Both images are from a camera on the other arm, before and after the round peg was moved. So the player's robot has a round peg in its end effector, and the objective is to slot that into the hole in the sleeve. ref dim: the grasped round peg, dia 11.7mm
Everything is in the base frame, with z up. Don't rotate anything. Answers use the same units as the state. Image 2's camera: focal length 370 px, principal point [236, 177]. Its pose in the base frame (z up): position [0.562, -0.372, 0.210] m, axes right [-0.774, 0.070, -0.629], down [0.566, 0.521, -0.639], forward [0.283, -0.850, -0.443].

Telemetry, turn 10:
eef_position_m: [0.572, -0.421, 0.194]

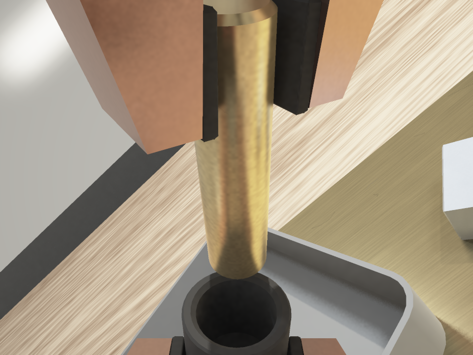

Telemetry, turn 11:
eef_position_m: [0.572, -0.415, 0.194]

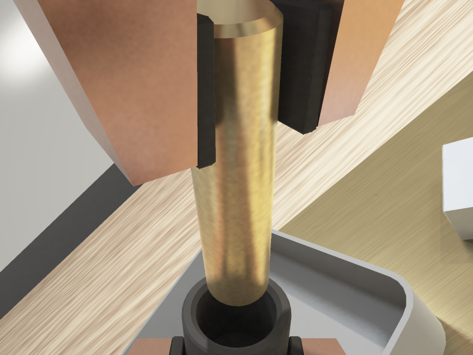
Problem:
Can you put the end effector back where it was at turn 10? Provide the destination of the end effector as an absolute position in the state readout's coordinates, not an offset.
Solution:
[0.572, -0.421, 0.194]
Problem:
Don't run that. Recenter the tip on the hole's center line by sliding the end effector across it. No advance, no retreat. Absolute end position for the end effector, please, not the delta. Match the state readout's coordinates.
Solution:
[0.572, -0.411, 0.194]
